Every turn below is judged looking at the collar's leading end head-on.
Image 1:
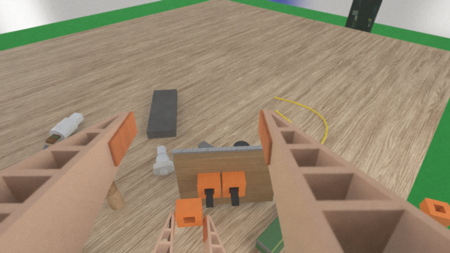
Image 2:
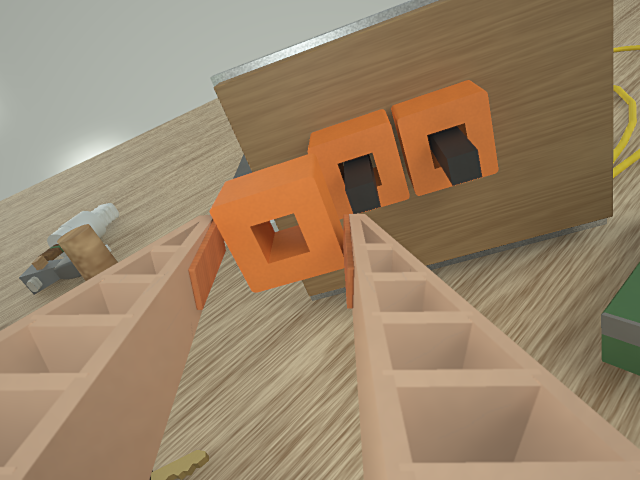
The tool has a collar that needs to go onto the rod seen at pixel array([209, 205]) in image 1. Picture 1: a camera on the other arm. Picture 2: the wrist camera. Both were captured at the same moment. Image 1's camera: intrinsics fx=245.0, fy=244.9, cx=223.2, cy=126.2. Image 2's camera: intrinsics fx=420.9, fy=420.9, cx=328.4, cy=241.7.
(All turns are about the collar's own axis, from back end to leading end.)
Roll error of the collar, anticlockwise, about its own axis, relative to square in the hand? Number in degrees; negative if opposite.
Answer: -18
